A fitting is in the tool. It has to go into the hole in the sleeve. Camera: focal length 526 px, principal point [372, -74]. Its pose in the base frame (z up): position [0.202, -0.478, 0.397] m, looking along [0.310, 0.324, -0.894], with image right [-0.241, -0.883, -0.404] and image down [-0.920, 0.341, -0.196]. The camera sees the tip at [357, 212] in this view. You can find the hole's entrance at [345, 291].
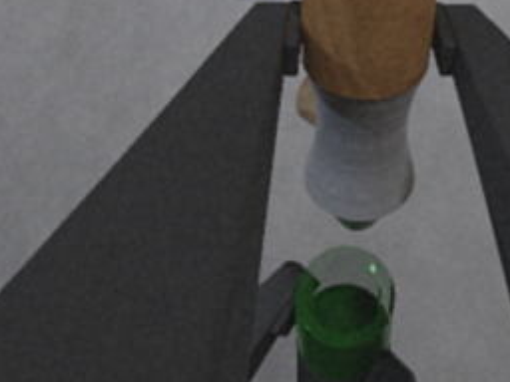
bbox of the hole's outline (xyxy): [310, 257, 381, 330]
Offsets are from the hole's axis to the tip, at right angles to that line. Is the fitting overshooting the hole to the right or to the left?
right
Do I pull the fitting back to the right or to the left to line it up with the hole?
left
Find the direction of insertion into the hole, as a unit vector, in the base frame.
[-0.71, 0.48, -0.51]
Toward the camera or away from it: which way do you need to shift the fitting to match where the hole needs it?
Toward
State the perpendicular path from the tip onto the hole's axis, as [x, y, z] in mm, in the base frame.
[-0.4, 1.2, 1.8]
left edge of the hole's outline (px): [310, 290]
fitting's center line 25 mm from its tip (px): [361, 128]
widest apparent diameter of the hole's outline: 74 px
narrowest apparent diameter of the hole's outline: 71 px
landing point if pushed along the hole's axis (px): [353, 286]
